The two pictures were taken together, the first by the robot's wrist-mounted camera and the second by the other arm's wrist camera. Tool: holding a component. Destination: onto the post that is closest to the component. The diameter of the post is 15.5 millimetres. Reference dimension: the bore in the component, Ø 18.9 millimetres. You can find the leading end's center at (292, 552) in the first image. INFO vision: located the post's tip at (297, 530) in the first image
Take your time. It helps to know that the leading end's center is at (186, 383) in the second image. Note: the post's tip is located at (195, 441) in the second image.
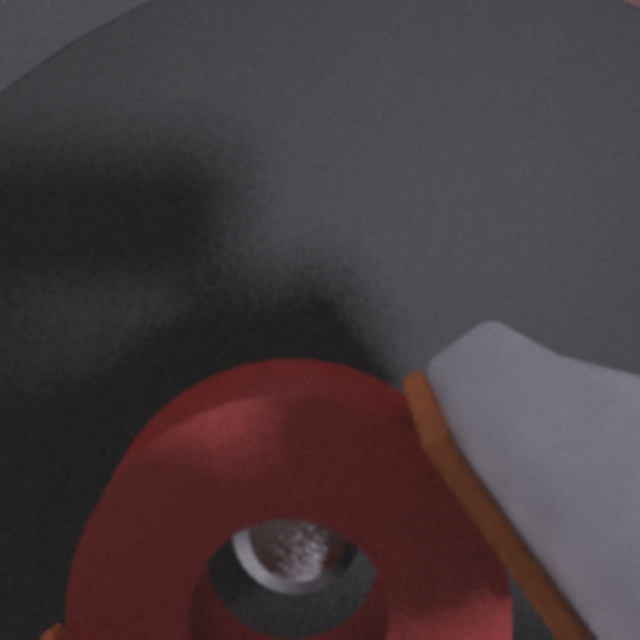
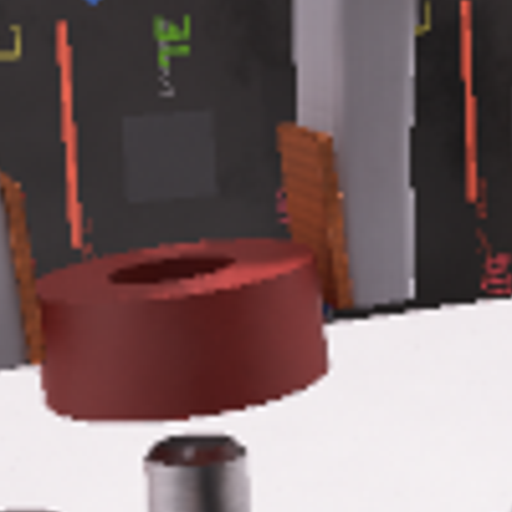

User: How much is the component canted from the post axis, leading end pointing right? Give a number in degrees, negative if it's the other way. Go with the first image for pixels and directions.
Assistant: +3
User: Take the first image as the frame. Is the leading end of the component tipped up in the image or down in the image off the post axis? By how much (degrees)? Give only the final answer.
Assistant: up, 5°
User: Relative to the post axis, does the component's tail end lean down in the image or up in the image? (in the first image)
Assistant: down
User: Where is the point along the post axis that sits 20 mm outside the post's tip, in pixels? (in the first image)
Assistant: (303, 582)
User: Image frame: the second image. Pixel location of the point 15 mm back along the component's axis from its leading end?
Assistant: (172, 285)
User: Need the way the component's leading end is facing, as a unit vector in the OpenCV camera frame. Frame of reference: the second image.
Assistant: [0.14, 0.97, 0.18]
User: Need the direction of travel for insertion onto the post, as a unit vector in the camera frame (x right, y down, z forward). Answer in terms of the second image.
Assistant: [0.06, 0.99, 0.12]
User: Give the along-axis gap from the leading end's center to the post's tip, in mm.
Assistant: 8.8 mm
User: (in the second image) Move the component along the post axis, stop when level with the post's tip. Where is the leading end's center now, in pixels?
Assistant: (189, 441)
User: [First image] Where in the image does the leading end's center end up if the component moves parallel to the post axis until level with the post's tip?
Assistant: (290, 531)
